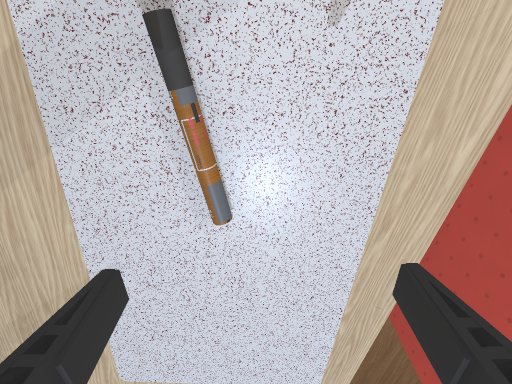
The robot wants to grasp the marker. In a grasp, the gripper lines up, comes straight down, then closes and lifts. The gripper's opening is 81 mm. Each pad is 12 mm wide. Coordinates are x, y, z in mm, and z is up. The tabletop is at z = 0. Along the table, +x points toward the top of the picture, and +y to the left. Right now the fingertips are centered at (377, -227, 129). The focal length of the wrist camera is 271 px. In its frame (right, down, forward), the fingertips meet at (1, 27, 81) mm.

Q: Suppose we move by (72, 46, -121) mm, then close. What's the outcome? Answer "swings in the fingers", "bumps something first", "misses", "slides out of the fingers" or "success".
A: success

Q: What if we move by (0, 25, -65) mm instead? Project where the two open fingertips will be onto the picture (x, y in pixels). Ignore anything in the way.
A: (129, 187) and (288, 183)

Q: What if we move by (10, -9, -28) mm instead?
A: (175, 206) and (392, 202)
